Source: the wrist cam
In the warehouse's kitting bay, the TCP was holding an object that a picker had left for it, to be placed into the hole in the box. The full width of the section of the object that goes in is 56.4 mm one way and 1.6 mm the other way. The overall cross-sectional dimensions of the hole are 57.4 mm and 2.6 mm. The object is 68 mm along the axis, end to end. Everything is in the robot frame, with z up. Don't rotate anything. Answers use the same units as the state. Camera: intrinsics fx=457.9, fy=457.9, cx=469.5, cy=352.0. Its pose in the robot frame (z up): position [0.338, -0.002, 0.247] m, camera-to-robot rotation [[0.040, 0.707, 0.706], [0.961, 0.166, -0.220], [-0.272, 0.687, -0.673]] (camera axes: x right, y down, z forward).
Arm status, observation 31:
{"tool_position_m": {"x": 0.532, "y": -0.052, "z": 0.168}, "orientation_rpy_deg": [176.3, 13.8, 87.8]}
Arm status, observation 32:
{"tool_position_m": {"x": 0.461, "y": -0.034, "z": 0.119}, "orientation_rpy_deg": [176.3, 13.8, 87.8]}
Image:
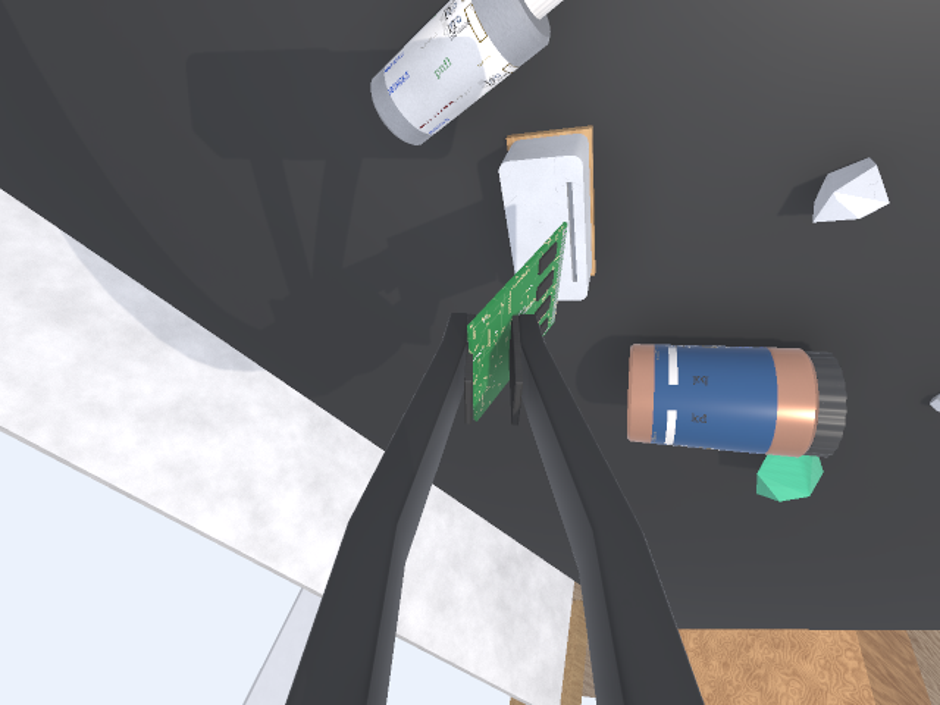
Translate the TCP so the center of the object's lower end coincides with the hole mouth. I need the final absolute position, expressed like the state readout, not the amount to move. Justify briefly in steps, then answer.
Now at {"x": 0.461, "y": -0.034, "z": 0.119}
Move by {"x": 0.006, "y": 0.001, "z": -0.046}
x: 0.461 + 0.006 = 0.467
y: -0.034 + 0.001 = -0.033
z: 0.119 - 0.046 = 0.073
So: {"x": 0.467, "y": -0.033, "z": 0.073}
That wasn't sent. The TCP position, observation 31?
{"x": 0.532, "y": -0.052, "z": 0.168}
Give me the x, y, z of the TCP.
{"x": 0.461, "y": -0.034, "z": 0.119}
